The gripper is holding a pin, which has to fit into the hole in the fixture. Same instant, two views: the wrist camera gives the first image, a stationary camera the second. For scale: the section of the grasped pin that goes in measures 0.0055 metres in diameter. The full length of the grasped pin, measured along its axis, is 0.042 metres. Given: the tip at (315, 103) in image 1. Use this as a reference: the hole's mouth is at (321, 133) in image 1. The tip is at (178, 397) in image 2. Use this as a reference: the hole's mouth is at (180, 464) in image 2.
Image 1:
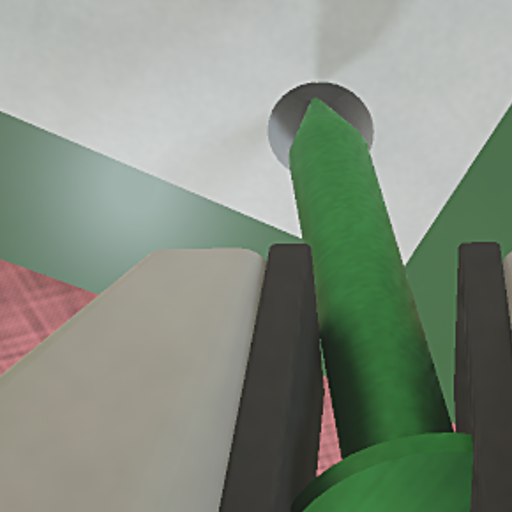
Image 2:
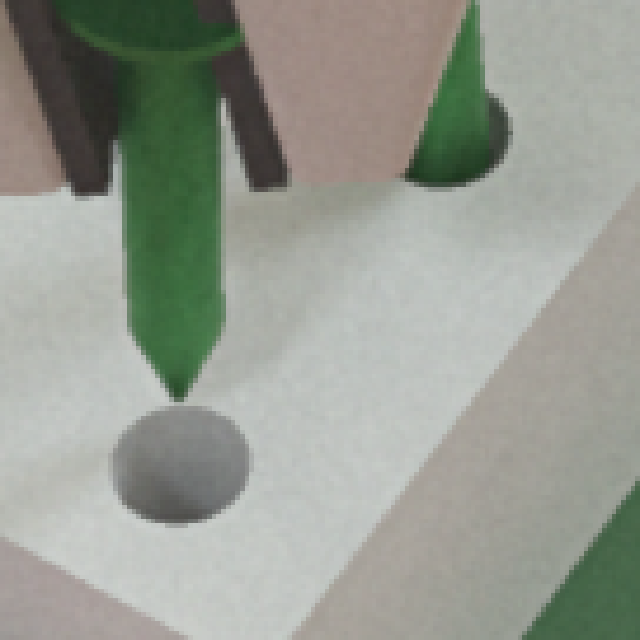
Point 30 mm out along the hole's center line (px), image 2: (118, 158)
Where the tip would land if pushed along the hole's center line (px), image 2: (182, 415)
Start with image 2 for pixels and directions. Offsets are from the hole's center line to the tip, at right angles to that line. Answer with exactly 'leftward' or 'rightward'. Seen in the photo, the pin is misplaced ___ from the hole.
rightward
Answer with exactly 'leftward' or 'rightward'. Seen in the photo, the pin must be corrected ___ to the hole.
leftward
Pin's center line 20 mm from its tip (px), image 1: (353, 258)
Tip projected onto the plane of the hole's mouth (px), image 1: (315, 91)
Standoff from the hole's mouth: 2 mm
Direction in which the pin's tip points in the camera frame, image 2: [-0.06, 0.47, 0.88]
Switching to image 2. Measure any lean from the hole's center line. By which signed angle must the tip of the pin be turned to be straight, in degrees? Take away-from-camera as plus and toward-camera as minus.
-2°
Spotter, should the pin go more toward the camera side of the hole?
Yes
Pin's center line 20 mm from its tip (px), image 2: (172, 201)
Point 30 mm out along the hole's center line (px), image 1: (331, 390)
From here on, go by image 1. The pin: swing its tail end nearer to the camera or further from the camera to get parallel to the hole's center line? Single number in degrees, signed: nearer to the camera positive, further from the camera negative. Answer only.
+1
